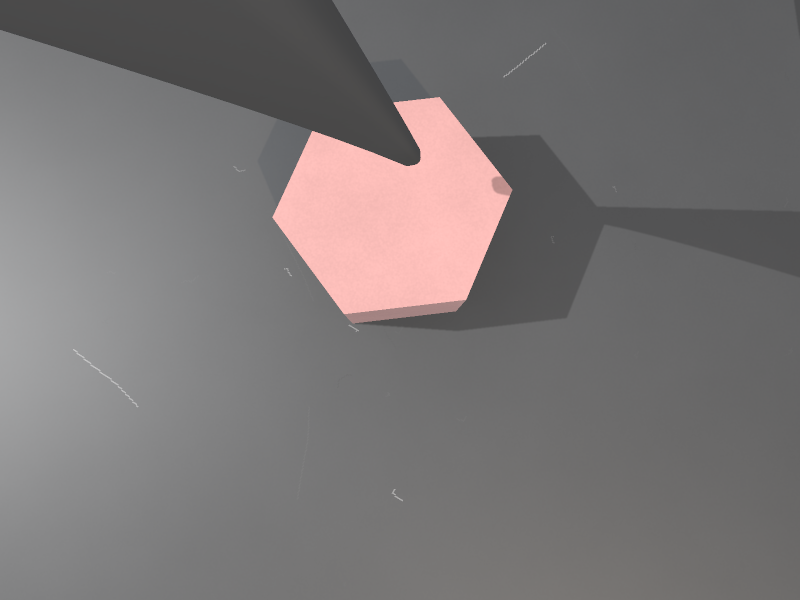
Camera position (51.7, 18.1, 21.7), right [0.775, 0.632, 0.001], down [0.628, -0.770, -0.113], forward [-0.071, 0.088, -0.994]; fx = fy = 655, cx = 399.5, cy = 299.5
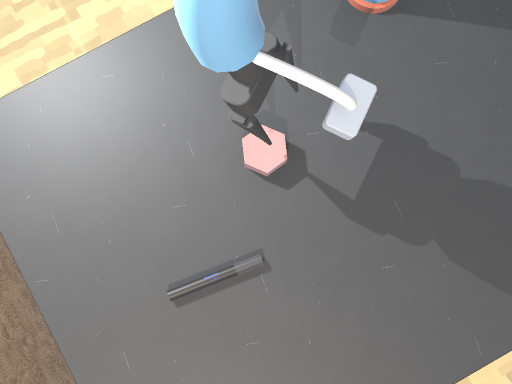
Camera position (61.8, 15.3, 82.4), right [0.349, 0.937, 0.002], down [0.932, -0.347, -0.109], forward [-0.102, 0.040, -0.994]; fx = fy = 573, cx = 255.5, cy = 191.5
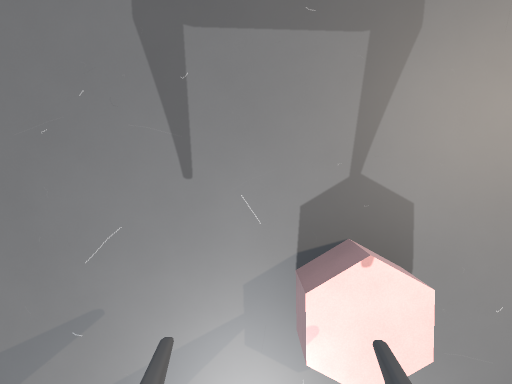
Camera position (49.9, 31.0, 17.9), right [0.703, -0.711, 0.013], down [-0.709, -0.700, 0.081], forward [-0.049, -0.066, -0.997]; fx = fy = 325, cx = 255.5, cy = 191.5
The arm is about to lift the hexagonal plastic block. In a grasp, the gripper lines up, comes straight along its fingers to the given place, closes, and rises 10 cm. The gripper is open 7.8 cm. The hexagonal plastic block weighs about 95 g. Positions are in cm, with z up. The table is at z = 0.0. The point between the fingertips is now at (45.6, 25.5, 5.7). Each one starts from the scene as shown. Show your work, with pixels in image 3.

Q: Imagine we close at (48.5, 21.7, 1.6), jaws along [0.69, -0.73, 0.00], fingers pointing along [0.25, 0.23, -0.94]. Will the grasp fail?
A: Open fingertips: (283, 309) and (432, 311)
Their height above the table: 1.6 cm
Way in: clear.
The fingers overlap it by 2.0 cm from their tips.
Width at the pads: 6.0 cm
Once gripped, the pads press on it head-on.
Weight: about 95 g
Center of mass: (358, 311)
The pads can hold that.
Answer: No

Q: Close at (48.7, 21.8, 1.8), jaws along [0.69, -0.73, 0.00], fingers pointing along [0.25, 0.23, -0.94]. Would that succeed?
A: Open fingertips: (286, 307) and (437, 309)
Their height above the table: 1.8 cm
Way in: clear.
The fingers overlap it by 1.8 cm from their tips.
Width at the pads: 5.9 cm
Once gripped, the pads press on it head-on.
Weight: about 95 g
Center of mass: (358, 311)
The pads can hold that.
Answer: Yes

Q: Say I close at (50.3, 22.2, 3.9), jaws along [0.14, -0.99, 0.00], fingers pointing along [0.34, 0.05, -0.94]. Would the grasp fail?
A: Open fingertips: (328, 248) and (464, 348)
Their height above the table: 3.9 cm
Way in: clear.
Between the pads: nothing. They close 0.5 cm short of it.
Answer: Yes.
